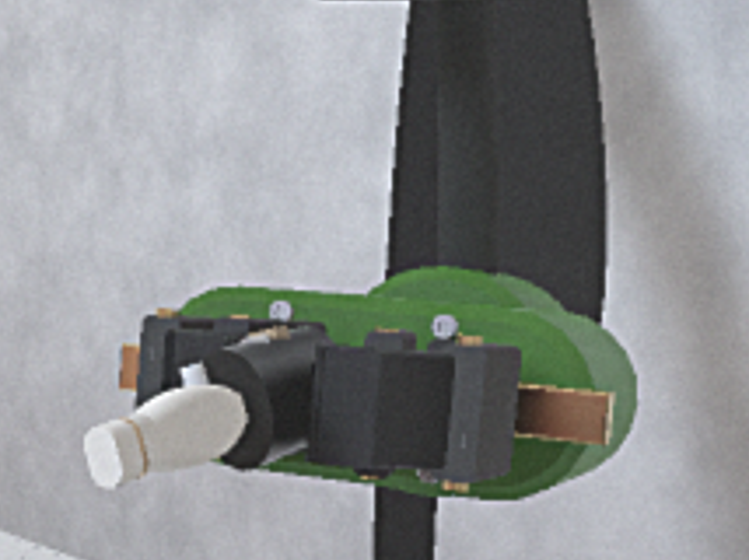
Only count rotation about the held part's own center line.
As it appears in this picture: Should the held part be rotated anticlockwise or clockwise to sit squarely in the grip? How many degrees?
19 degrees clockwise
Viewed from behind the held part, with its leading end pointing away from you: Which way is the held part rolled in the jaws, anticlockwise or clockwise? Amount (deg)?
19 degrees clockwise
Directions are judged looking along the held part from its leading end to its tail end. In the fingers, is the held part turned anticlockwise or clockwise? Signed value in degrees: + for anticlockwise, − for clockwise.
19
